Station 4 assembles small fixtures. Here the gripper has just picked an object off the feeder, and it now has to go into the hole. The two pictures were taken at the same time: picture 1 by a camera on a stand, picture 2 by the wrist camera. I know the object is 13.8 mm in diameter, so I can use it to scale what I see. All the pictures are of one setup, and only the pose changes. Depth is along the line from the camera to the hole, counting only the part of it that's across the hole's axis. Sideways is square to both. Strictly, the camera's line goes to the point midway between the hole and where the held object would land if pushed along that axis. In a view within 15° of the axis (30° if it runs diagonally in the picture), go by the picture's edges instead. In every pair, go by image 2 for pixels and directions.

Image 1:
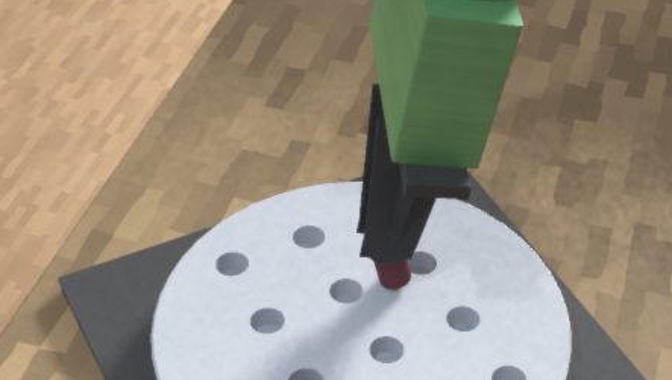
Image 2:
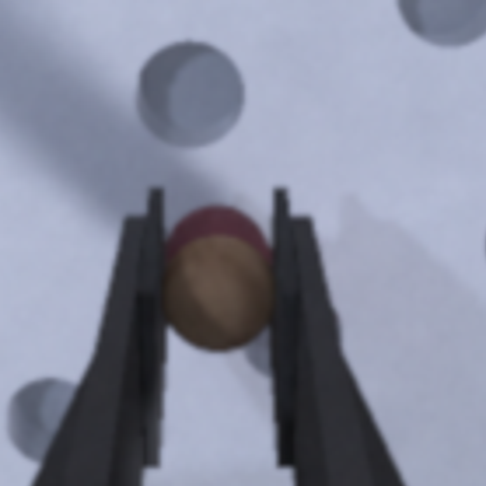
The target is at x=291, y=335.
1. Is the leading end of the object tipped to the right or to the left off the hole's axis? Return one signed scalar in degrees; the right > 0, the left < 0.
-1
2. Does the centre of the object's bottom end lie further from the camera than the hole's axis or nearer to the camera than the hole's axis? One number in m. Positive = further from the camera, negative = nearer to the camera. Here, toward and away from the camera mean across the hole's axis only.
-0.0128
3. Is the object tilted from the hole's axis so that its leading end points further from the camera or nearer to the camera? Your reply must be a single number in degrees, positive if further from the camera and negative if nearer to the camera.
12
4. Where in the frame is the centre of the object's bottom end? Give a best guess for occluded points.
x=216, y=256
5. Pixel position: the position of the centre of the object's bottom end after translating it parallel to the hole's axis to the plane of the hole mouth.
x=216, y=250

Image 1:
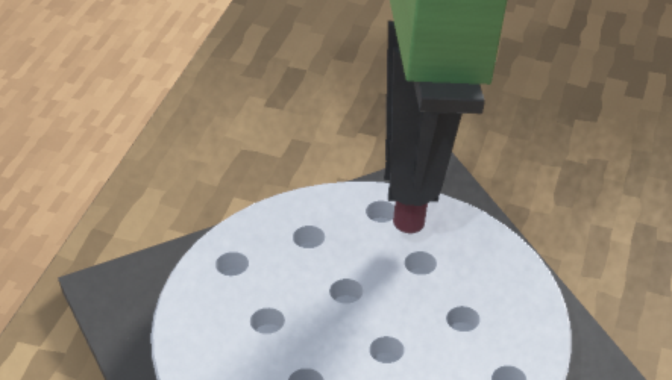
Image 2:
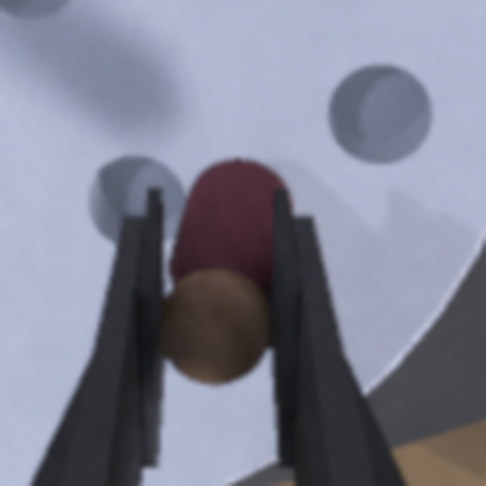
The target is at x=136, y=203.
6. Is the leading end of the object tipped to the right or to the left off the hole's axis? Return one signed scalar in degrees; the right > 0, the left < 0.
1
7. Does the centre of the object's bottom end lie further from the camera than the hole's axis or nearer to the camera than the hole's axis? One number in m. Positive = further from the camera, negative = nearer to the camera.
-0.0074
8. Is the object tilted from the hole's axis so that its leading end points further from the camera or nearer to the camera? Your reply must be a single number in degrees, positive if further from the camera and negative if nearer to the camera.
-4
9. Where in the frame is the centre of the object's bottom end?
x=240, y=206
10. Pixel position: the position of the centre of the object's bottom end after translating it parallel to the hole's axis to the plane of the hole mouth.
x=244, y=180

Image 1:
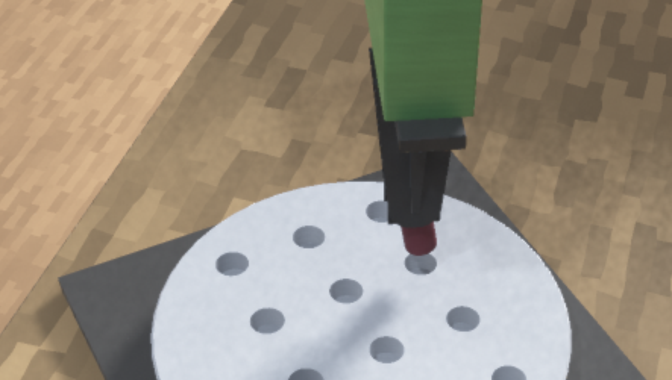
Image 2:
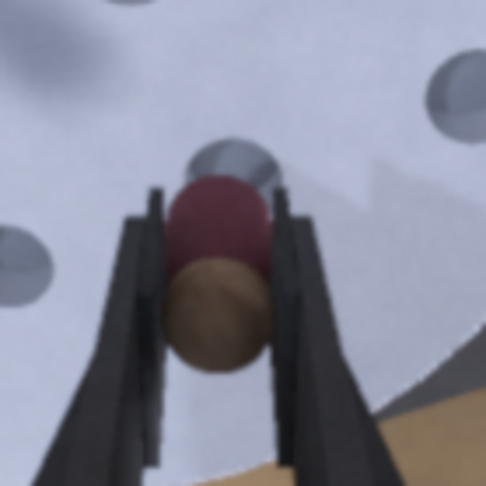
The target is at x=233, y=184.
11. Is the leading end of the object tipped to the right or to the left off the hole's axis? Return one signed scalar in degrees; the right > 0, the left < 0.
-1
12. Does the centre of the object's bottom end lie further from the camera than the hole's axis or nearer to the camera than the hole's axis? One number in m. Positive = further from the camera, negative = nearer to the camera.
-0.0006
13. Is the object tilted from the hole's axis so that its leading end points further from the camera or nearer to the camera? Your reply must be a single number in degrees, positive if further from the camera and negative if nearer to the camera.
10
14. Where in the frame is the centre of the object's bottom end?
x=218, y=224
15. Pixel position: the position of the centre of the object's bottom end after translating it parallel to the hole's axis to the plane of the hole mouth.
x=219, y=179

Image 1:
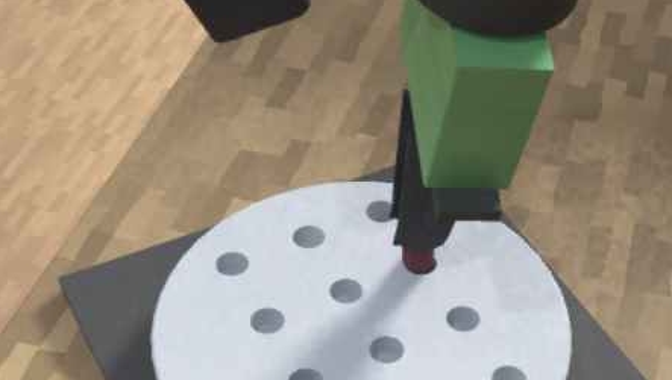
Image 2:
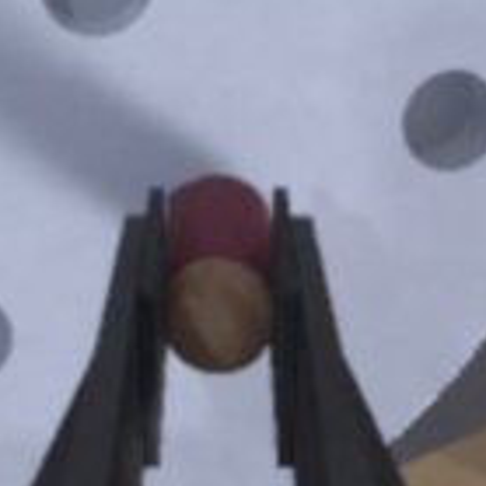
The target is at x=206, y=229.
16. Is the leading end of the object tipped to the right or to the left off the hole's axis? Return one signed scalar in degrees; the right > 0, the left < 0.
8
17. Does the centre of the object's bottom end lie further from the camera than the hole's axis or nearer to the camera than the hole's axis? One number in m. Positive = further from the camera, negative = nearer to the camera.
-0.0004
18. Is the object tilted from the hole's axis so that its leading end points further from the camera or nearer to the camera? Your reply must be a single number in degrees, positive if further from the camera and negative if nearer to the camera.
6
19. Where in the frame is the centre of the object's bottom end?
x=218, y=224
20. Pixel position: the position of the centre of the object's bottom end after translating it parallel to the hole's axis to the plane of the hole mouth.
x=216, y=220

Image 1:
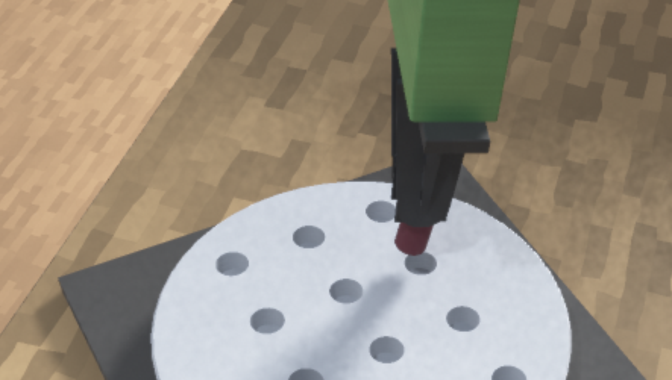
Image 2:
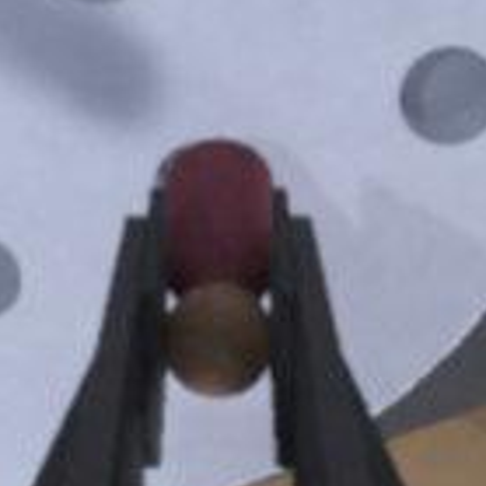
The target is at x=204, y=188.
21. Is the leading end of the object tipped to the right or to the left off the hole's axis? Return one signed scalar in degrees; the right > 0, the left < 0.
0
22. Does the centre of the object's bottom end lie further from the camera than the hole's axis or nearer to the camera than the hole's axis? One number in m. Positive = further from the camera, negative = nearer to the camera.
-0.0047
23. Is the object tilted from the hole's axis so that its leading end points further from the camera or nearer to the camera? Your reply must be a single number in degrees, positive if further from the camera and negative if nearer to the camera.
-11
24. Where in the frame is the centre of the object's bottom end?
x=219, y=182
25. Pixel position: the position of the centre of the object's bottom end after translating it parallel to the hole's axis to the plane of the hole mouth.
x=220, y=157
